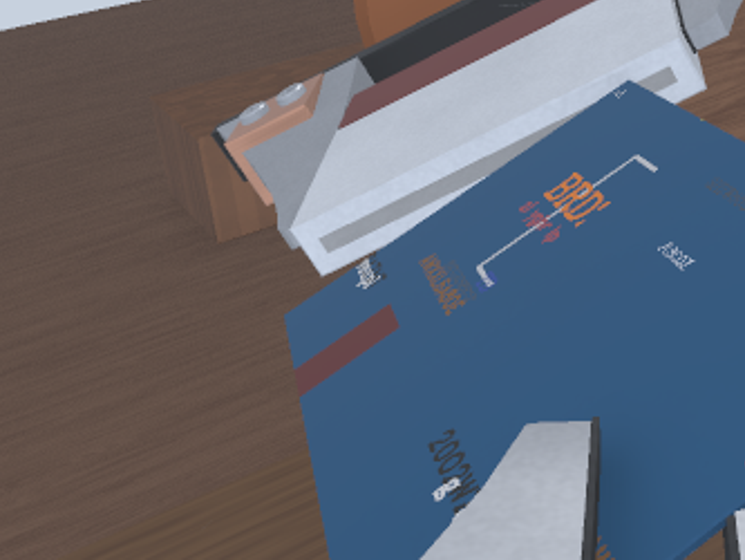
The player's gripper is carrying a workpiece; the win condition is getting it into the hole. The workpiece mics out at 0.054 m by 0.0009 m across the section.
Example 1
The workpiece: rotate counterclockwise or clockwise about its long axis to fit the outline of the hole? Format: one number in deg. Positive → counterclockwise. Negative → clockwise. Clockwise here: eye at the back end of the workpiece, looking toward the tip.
-2

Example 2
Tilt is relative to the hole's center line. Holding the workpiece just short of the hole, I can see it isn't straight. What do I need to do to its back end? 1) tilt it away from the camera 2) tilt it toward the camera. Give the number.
1

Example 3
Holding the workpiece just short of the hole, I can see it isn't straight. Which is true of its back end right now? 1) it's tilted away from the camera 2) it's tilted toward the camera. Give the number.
2

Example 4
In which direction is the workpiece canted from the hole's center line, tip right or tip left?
Left

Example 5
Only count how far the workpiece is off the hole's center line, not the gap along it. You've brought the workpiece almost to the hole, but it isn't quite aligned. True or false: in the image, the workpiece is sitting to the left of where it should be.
True

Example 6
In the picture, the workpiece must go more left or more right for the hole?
More right

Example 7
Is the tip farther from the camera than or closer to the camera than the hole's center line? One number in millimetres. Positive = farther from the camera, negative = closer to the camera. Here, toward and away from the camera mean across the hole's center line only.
1.1

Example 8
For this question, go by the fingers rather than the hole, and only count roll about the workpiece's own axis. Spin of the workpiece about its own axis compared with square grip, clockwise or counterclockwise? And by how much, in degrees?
Counterclockwise, 29 degrees
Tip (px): (463, 195)
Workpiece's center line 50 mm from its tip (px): (569, 334)
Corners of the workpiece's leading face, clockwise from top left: (293, 308), (620, 84), (623, 90), (297, 313)
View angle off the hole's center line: 25 degrees
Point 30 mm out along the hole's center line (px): (478, 269)
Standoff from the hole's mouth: 9.7 mm
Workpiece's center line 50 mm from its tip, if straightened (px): (415, 433)
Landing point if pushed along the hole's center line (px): (470, 164)
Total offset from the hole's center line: 3.5 mm
